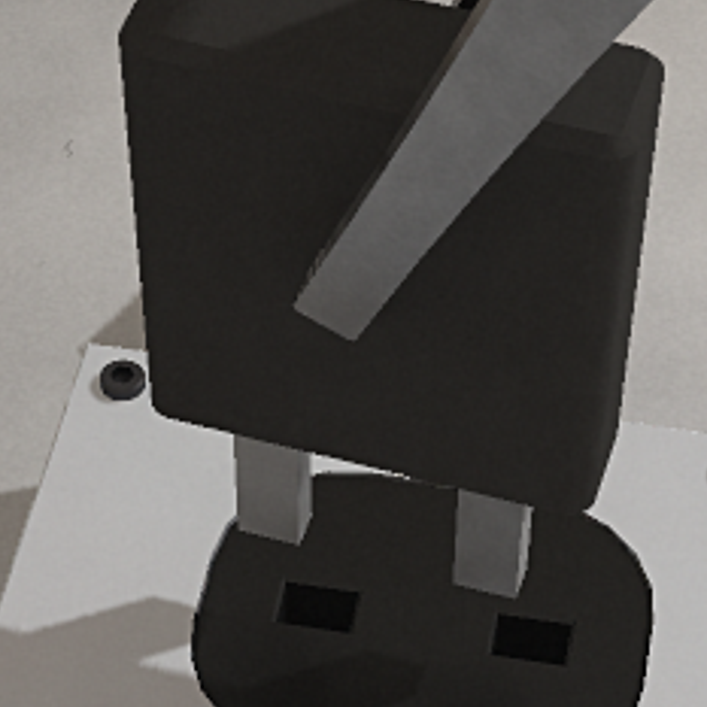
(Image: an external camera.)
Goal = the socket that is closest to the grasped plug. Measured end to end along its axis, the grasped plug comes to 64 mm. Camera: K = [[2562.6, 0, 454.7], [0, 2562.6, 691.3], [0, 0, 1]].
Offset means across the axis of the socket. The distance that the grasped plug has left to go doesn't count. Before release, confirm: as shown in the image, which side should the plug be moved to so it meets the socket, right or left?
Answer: Right
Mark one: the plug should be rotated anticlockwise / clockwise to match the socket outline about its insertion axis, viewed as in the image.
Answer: anticlockwise
